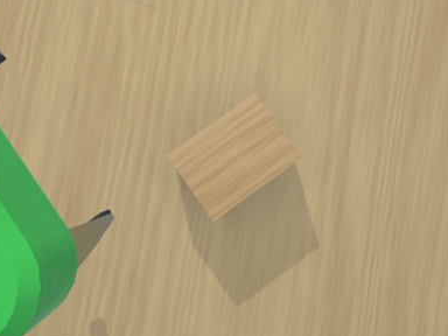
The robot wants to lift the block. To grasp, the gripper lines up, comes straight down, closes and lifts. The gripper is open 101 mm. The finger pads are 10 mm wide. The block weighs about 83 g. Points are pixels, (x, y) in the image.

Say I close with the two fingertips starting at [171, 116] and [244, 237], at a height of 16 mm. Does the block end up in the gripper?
Yes
